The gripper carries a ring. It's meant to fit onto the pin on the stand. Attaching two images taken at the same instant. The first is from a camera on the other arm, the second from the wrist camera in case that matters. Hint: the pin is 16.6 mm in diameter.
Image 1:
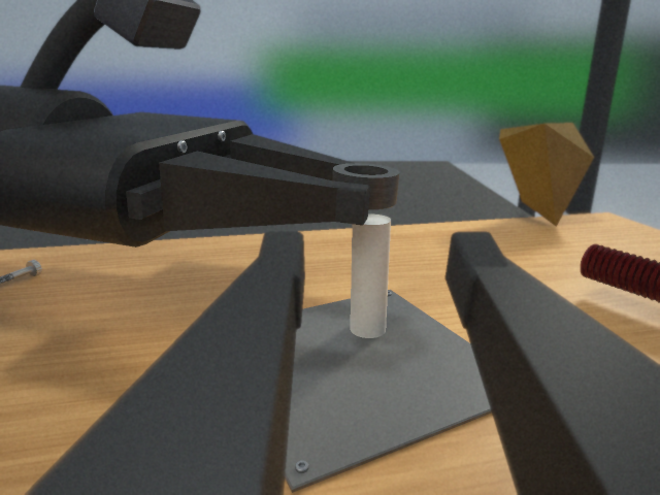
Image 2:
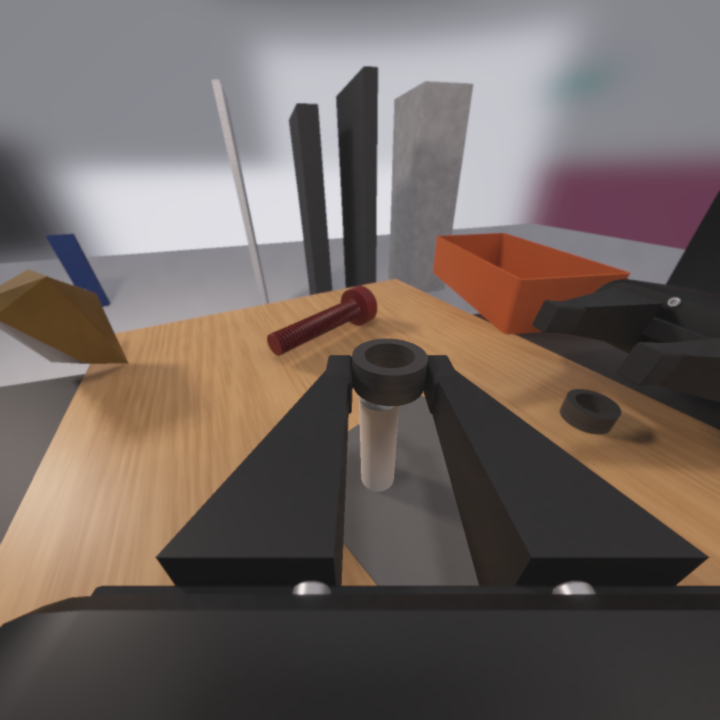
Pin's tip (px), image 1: [371, 219]
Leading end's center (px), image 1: [363, 200]
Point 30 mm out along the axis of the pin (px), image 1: [374, 148]
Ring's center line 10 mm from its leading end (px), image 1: [365, 177]
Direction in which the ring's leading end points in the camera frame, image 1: [-0.05, 0.93, 0.35]
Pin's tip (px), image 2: [379, 396]
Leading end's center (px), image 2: [387, 384]
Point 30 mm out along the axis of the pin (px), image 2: [380, 331]
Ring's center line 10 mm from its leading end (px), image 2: [389, 361]
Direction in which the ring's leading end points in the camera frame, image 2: [0.00, 0.86, 0.50]
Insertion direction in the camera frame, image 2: [0.02, 0.84, 0.55]
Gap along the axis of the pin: 8.8 mm
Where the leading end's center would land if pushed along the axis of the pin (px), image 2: [387, 401]
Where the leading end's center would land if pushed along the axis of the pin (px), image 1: [363, 220]

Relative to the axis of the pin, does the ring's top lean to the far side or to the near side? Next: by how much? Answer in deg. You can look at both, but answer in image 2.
Far side, 3 deg

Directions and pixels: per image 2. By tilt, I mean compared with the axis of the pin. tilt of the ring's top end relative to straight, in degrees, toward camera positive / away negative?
-3°

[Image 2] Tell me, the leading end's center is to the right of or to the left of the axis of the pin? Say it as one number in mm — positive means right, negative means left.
+3.3

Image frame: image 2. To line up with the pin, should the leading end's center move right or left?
Left

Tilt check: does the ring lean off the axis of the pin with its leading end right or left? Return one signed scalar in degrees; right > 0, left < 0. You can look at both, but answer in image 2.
-1

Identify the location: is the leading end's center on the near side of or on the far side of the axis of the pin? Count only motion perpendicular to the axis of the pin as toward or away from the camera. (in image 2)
Near side
